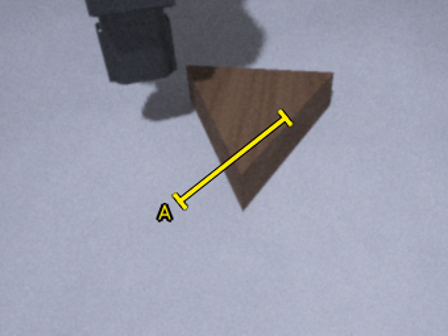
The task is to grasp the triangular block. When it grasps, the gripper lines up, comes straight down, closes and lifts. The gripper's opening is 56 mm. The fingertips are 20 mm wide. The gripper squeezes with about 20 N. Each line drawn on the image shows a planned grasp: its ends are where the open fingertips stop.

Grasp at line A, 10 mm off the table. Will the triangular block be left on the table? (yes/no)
yes
